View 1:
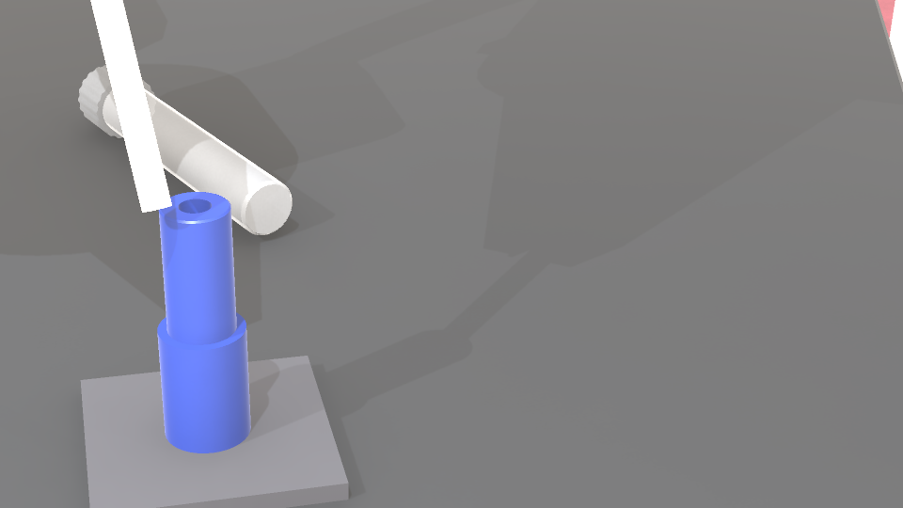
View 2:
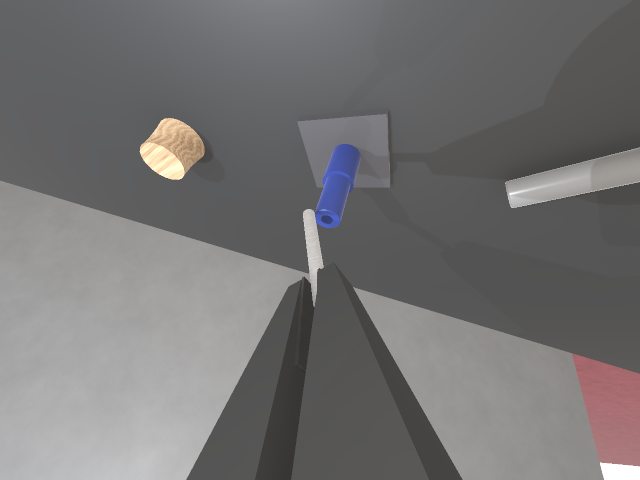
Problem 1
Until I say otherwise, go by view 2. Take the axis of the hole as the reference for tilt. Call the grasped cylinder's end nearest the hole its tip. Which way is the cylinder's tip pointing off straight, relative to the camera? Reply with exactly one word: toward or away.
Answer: away
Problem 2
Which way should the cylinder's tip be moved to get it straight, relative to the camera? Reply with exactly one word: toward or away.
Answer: toward
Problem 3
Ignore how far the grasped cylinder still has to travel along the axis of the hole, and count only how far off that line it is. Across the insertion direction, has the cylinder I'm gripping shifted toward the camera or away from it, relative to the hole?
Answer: It has shifted toward the camera.
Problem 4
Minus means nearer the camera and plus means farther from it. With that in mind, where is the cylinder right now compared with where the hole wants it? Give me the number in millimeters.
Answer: -4 mm
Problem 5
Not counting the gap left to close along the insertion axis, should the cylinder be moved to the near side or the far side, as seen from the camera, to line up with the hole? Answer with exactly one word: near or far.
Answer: far
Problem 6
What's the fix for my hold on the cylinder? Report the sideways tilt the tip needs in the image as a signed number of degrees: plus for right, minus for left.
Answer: 17°
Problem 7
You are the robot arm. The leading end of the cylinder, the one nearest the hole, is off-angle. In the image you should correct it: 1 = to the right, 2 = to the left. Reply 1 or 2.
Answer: 1
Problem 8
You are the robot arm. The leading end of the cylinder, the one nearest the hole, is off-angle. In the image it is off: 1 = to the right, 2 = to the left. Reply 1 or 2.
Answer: 2
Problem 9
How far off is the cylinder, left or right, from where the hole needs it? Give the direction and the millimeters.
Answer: 10 mm left
